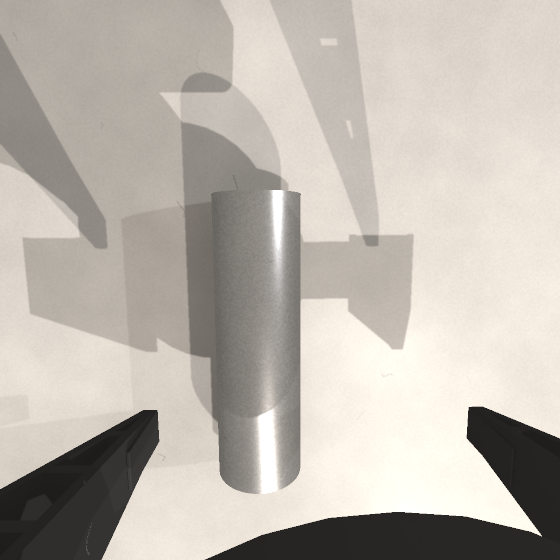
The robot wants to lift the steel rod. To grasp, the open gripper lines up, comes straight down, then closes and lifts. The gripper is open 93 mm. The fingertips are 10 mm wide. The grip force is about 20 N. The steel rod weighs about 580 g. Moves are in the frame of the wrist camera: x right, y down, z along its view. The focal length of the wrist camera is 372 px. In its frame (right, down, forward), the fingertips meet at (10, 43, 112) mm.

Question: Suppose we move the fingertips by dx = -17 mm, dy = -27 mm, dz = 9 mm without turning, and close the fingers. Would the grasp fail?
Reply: Yes.

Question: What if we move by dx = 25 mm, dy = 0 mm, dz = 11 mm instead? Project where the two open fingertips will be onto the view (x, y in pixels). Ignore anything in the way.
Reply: (244, 412) and (525, 409)

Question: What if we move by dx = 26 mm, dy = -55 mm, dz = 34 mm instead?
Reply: (253, 251) and (490, 249)

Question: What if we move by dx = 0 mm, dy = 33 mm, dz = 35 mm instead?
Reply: (187, 474) and (422, 471)

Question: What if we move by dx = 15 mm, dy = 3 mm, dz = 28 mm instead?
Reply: (221, 404) and (469, 401)

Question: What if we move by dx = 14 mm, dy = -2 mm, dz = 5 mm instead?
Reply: (208, 413) and (503, 410)

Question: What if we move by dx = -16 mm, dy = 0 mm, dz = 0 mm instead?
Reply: (106, 425) and (415, 422)

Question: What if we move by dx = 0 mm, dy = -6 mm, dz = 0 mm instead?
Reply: (158, 406) and (467, 403)

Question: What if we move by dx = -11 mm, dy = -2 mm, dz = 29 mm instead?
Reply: (155, 391) and (400, 389)
